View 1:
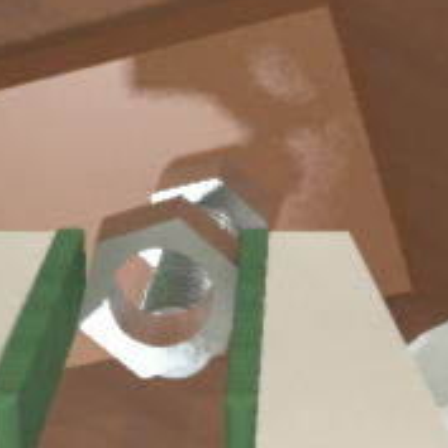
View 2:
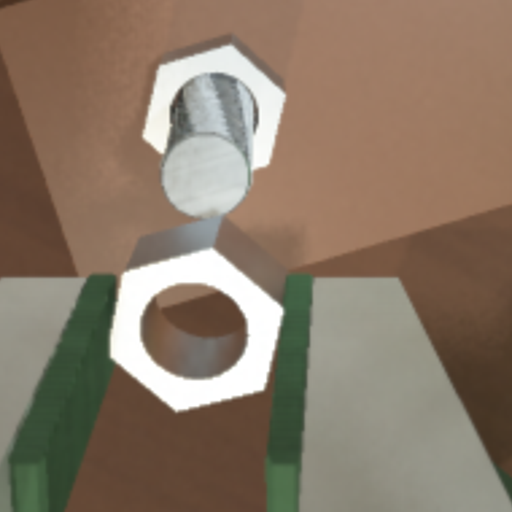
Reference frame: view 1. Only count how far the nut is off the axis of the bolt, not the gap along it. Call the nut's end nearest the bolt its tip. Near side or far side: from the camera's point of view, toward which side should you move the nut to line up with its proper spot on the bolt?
Far side

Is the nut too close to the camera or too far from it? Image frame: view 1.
Too close

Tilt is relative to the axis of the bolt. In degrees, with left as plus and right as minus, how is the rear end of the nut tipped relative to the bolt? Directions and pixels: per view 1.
-4°

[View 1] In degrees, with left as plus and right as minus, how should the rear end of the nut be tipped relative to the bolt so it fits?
+4°

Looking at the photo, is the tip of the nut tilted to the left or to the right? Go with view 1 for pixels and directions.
To the left.

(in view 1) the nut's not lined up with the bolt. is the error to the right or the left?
to the left

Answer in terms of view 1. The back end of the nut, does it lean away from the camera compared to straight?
No

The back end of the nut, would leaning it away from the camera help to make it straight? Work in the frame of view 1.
Yes
